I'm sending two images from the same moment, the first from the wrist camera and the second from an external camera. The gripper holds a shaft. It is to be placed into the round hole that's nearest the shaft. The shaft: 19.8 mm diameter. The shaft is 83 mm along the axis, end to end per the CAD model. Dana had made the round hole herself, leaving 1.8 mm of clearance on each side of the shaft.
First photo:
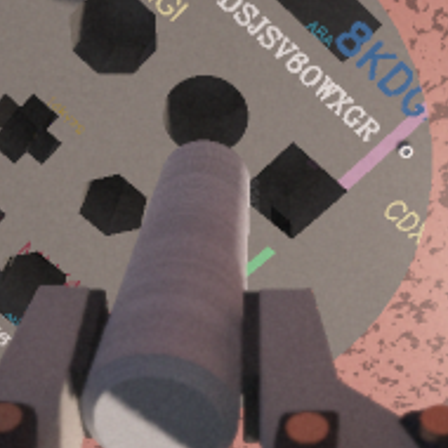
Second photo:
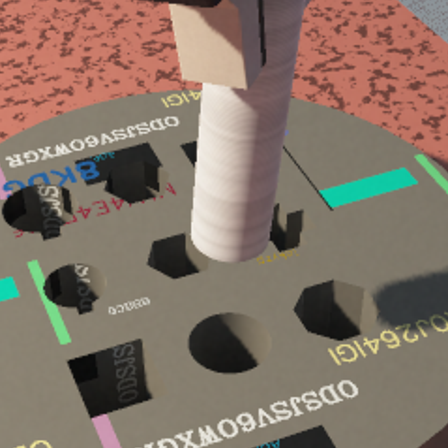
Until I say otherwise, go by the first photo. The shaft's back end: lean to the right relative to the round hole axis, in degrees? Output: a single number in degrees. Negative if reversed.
-1

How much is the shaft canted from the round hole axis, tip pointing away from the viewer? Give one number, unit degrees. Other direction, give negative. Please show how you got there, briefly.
Tip at (205, 179)
50 mm back along its center line: (183, 294)
If it were straight, that would be at (187, 316)
The difference has a component of 20.9 px toward the viewer
At about 4.89 px/mm, that's 20.9 / 4.89 = 4.3 mm
Its back end leans asin(4.3 / 50) = 5° that way, so its tip points away from the viewer
Answer: 5
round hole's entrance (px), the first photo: (205, 116)
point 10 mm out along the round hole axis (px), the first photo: (203, 130)
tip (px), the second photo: (229, 240)
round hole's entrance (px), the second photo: (229, 342)
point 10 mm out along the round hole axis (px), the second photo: (229, 317)
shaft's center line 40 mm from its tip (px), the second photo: (244, 110)
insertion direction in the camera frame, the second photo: [0.04, 0.71, 0.70]
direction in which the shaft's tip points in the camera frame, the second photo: [-0.05, 0.69, 0.72]
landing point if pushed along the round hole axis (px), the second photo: (229, 349)
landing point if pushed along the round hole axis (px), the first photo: (214, 112)

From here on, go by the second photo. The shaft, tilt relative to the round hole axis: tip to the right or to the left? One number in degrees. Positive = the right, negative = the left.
-5

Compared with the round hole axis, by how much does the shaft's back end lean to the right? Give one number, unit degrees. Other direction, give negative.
5
